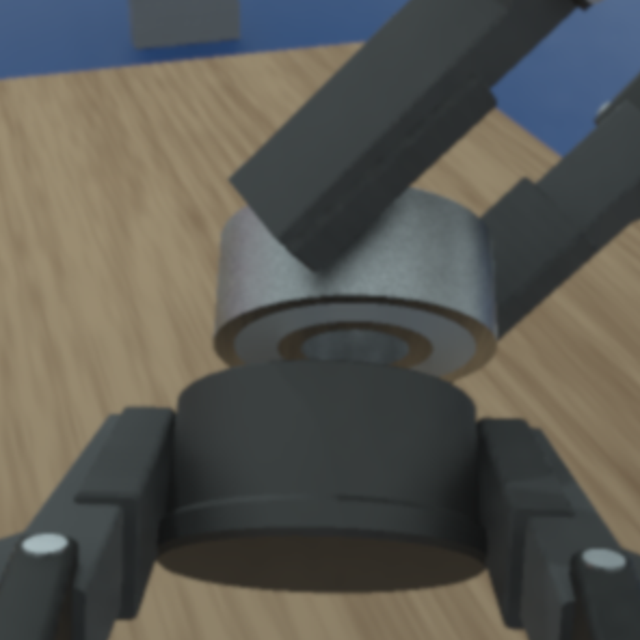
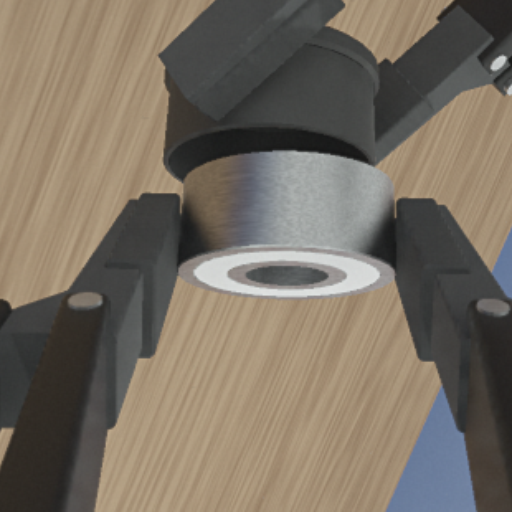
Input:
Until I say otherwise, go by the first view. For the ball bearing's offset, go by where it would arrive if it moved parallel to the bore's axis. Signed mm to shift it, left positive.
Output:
4.0 mm
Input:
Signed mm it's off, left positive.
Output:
-4.0 mm
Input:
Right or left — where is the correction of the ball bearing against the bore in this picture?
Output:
Left
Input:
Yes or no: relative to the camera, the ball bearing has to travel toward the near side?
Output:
No
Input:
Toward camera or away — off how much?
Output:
6.7 mm toward the camera.
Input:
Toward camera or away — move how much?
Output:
6.7 mm away from the camera.
